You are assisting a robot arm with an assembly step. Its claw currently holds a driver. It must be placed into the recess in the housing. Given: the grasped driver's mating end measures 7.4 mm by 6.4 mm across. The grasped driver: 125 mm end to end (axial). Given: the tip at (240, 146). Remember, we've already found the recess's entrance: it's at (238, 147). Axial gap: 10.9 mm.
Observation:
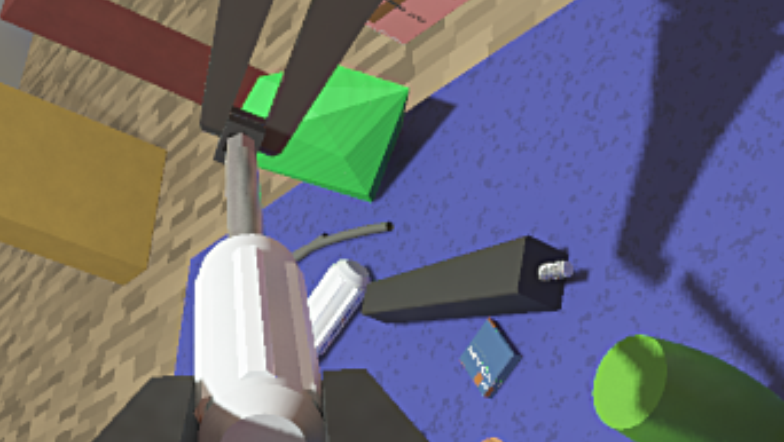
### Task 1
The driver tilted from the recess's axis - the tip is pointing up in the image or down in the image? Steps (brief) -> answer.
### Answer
Tip at (240, 146)
50 mm back along its center line: (246, 232)
If it were straight, that would be at (231, 197)
The difference has a component of 35.6 px down in the image
At about 4.9 px/mm, that's 35.6 / 4.9 = 7.3 mm
Its back end leans asin(7.3 / 50) = 8° that way, so its tip points up in the image
=> up
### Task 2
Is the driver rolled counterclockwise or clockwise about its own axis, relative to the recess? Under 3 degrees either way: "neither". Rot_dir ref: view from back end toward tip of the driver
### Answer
counterclockwise
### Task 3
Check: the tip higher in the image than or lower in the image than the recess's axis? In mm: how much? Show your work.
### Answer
Tip at (240, 146), recess at (238, 147)
Gap along the axis ≈ 10.9 mm
Pushed straight in, it lands at (241, 137)
Its miss has a component of 9.3 px up in the image
Scale that way ≈ 3.95 px/mm
Offset = 9.3 / 3.95 = 2.4 mm
=> 2.4 mm higher
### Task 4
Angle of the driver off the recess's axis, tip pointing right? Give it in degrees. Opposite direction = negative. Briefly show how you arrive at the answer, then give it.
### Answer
Tip at (240, 146)
50 mm back along its center line: (246, 232)
If it were straight, that would be at (231, 197)
The difference has a component of 14.1 px right
At about 5.07 px/mm, that's 14.1 / 5.07 = 2.8 mm
Its back end leans asin(2.8 / 50) = 3° that way, so its tip points left
=> -3
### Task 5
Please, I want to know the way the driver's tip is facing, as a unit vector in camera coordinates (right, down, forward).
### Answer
[-0.10, -0.47, 0.88]
